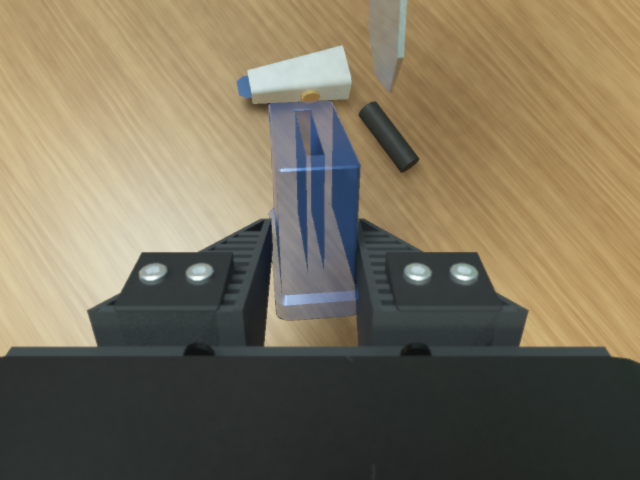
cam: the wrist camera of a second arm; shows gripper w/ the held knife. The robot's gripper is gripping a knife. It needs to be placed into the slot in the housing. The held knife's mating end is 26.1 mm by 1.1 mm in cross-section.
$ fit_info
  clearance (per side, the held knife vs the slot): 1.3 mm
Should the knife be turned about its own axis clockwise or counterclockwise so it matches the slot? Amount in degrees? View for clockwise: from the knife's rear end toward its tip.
0°

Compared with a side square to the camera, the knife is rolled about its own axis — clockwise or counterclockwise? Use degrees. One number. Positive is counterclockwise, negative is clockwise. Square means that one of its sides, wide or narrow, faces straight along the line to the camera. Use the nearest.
+13

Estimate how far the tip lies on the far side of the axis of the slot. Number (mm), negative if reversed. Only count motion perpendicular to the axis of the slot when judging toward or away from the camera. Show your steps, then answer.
Tip at [382, 82], slot at [308, 129]
Gap along the axis ≈ 11.8 mm
Pushed straight in, it lands at [379, 137]
Its miss has a component of 6.8 px toward the camera
Scale that way ≈ 1.64 px/mm
Offset = 6.8 / 1.64 = 4.1 mm
=> -4.1

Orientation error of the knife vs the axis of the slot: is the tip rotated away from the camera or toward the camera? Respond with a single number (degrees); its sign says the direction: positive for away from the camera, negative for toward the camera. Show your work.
Tip at [382, 82]
10 mm back along its center line: [384, 31]
If it were straight, that would be at [386, 31]
The difference has a component of 0.1 px toward the camera
At about 1.05 px/mm, that's 0.1 / 1.05 = 0.1 mm
Its rear end leans asin(0.1 / 10) = 1° that way, so its tip points away from the camera
=> +1
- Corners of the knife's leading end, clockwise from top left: [374, 74], [377, 73], [392, 92], [389, 92]
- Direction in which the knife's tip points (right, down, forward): [0.03, 0.85, 0.53]
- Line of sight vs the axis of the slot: 70°
